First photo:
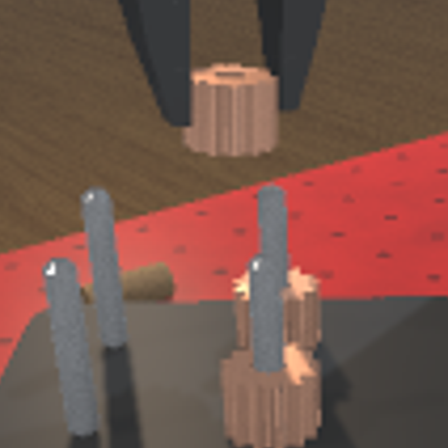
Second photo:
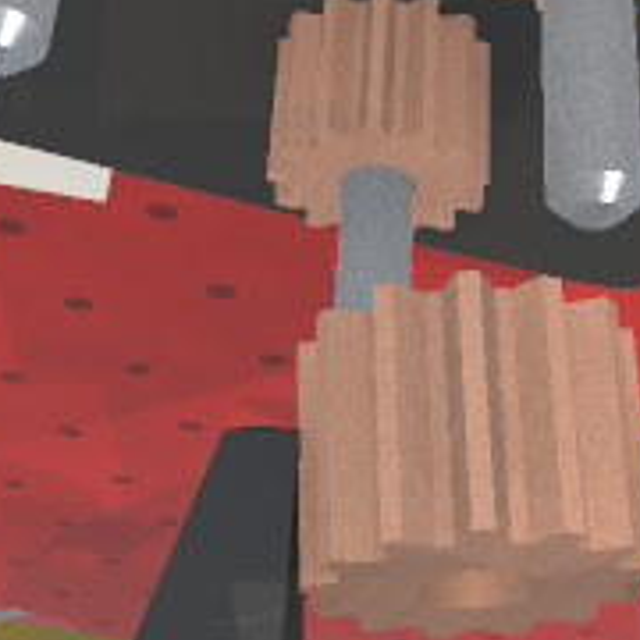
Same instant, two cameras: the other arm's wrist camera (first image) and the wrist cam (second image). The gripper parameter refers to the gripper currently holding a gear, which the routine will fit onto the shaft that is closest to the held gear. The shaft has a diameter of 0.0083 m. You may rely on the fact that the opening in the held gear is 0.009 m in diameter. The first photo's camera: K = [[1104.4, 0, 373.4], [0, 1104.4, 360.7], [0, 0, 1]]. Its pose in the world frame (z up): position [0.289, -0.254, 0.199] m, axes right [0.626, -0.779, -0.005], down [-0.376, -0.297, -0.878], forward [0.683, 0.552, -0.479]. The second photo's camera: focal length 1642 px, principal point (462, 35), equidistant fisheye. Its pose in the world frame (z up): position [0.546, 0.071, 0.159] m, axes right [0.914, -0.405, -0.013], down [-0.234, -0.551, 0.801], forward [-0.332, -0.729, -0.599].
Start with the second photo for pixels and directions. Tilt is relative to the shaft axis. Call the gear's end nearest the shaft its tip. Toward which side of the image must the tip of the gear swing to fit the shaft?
Right

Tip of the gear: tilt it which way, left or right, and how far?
4° to the right

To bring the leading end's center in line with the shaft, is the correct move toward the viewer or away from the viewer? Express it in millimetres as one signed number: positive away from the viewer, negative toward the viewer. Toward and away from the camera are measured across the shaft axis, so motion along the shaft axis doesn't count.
3.2

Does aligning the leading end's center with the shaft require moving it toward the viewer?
No

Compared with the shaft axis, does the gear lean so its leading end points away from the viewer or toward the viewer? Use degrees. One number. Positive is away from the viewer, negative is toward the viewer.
0
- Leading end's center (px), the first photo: (230, 143)
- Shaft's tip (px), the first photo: (271, 187)
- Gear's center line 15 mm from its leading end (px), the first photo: (229, 90)
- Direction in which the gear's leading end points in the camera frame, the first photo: [-0.05, 0.89, 0.45]
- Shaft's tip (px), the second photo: (595, 215)
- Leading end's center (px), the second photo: (465, 350)
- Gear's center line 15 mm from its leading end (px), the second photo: (476, 534)
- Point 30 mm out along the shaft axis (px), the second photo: (606, 562)
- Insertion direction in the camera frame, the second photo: [0.01, -0.80, 0.60]
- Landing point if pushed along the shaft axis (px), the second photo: (467, 197)
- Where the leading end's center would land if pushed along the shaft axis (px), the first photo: (233, 190)
